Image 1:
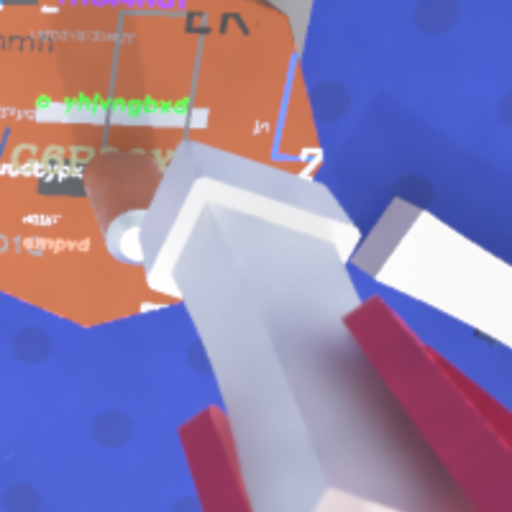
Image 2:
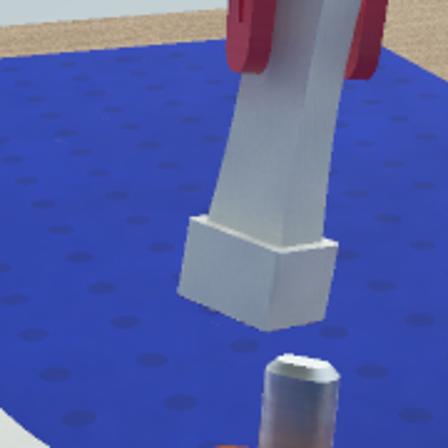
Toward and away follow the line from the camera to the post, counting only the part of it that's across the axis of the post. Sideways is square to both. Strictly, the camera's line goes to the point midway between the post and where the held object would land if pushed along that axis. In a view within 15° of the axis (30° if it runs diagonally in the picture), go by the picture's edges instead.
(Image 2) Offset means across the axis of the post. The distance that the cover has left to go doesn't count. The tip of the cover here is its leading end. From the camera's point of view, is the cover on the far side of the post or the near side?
The near side

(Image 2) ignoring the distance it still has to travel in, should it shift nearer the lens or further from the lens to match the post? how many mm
further from the lens, 8 mm

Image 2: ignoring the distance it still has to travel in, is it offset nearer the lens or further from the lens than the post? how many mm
nearer the lens, 8 mm

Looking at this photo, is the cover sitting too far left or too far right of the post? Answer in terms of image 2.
It's sitting too far left.

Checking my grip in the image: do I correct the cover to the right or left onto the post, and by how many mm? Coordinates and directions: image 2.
Right, 10 mm

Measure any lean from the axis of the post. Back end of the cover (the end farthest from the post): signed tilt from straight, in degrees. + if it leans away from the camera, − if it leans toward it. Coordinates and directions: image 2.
-4°

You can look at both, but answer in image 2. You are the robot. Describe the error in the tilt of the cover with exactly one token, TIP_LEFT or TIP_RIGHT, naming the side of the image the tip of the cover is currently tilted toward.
TIP_LEFT

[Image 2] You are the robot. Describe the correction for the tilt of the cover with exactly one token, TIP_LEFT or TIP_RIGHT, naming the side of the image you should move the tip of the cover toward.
TIP_RIGHT

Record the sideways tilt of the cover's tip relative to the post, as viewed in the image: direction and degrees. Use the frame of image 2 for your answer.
Left, 5°
